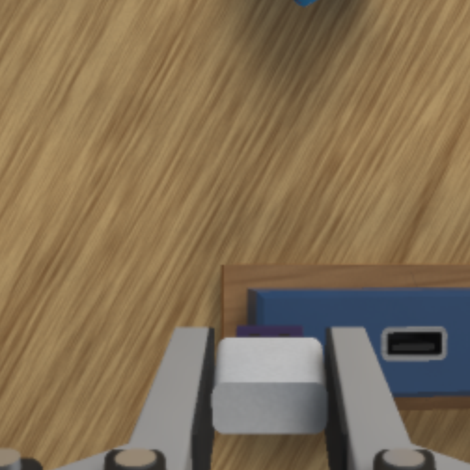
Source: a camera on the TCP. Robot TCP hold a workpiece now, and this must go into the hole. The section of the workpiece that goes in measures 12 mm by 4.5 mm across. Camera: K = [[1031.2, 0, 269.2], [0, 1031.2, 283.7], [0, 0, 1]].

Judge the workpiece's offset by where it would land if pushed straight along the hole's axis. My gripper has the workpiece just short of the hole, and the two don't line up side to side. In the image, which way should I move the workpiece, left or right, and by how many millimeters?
Right, 38.1 mm
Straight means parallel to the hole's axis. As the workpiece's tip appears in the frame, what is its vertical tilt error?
Tip tilted up
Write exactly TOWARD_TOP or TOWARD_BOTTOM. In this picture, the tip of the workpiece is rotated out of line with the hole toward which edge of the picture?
TOWARD_TOP
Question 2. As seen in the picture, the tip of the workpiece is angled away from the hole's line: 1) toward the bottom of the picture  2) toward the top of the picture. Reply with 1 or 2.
2
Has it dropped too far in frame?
No
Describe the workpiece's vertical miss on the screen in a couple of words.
Too far up
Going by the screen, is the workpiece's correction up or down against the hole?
The correction is down on the screen.
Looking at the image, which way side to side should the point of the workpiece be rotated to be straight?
Left
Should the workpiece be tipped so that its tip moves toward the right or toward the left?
Its tip should move toward the left.
